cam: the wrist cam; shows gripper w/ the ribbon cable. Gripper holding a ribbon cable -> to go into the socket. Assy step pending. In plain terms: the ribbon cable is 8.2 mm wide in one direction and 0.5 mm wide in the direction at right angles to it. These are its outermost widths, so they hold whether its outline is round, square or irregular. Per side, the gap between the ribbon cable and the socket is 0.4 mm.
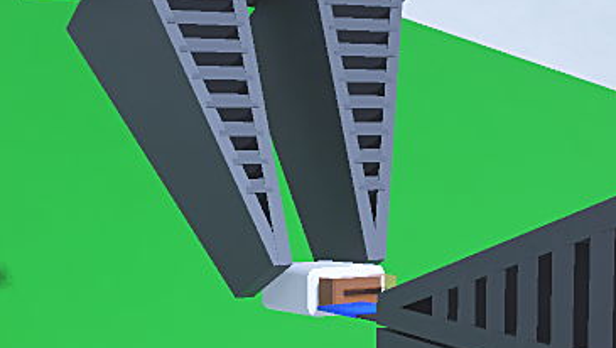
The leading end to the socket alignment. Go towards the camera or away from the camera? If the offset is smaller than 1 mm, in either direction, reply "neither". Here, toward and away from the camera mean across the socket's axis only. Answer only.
away
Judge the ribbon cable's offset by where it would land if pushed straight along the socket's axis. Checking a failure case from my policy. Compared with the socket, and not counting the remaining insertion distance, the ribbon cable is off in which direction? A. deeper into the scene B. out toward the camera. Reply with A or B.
B
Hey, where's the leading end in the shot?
[340, 305]
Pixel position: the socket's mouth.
[366, 293]
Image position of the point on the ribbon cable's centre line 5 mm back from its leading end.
[360, 309]
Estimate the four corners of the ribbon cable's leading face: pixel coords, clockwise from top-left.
[316, 306], [364, 301], [364, 304], [316, 309]
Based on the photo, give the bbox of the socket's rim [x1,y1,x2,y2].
[344, 287, 387, 298]
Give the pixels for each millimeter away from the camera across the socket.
4.7
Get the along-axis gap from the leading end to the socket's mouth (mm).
27
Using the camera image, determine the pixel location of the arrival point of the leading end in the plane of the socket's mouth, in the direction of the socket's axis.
[250, 292]
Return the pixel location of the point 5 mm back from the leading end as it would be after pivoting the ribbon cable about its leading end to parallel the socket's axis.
[360, 308]
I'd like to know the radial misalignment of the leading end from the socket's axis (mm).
23
